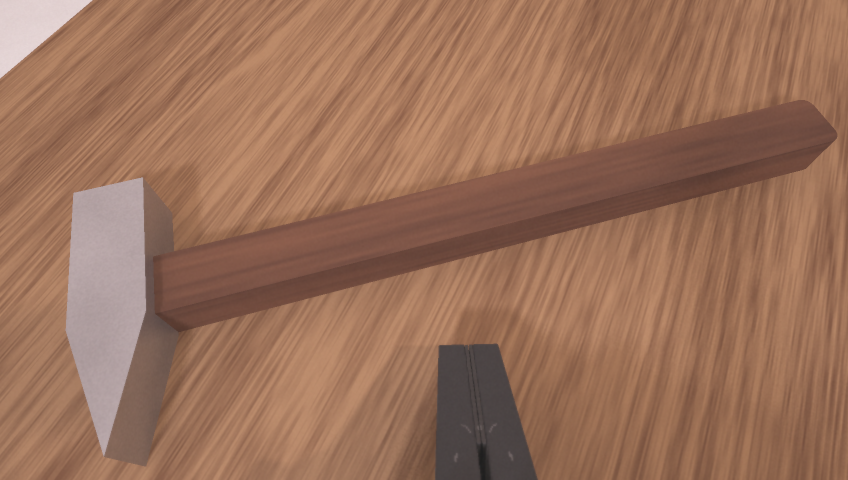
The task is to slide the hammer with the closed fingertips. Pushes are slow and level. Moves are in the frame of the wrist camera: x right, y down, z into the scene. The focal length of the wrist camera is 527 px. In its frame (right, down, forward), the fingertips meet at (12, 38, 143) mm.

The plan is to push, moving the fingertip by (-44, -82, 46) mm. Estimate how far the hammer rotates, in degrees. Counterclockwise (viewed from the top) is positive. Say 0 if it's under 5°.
46

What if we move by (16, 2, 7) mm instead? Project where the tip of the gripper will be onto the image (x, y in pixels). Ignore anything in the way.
(522, 380)

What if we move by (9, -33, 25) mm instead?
(491, 255)
